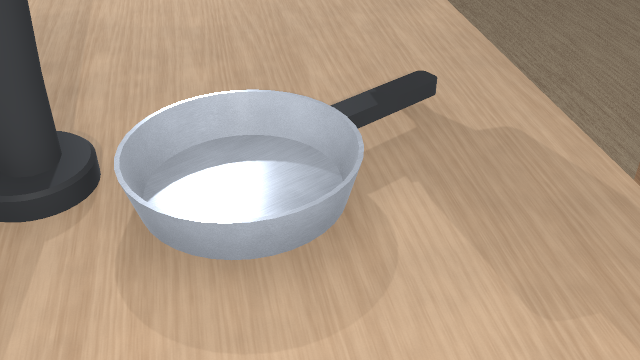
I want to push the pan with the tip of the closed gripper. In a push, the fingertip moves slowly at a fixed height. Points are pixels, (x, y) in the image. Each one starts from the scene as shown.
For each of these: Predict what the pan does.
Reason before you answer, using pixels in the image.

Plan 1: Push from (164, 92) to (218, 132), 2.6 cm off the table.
Center of mass: (251, 173)
The line of the push goes through the center of mass.
That leaves almost no lever to turn it.
Answer: It slides along with almost no turn.

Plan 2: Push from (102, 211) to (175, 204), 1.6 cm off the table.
Center of mass: (251, 173)
Looking along the push, its line passes 3.4 cm right of the center of mass.
Pushing on the right turns it counterclockwise.
Answer: It slides, and turns counterclockwise by about 10° (seen from above).

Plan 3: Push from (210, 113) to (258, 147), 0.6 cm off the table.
Center of mass: (251, 173)
Looking along the push, its line passes 2.8 cm left of the center of mass.
Pushing on the left turns it clockwise.
Answer: It slides, and turns clockwise by about 10° (seen from above).

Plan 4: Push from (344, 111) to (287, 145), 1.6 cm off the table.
Center of mass: (251, 173)
Looking along the push, its line passes 0.2 cm right of the center of mass.
That leaves almost no lever to turn it.
Answer: It slides along with almost no turn.

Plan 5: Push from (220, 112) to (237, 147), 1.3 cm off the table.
Center of mass: (251, 173)
Looking along the push, its line passes 0.2 cm right of the center of mass.
That leaves almost no lever to turn it.
Answer: It slides along with almost no turn.

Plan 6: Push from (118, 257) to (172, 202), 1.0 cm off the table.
Center of mass: (251, 173)
Looking along the push, its line passes 3.5 cm left of the center of mass.
Pushing on the left turns it clockwise.
Answer: It slides, and turns clockwise by about 15° (seen from above).

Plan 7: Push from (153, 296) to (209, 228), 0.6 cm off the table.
Center of mass: (251, 173)
Looking along the push, its line passes 0.3 cm left of the center of mass.
That leaves almost no lever to turn it.
Answer: It slides along with almost no turn.

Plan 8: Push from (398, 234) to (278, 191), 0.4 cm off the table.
Center of mass: (251, 173)
Looking along the push, its line passes 0.1 cm left of the center of mass.
That leaves almost no lever to turn it.
Answer: It slides along with almost no turn.
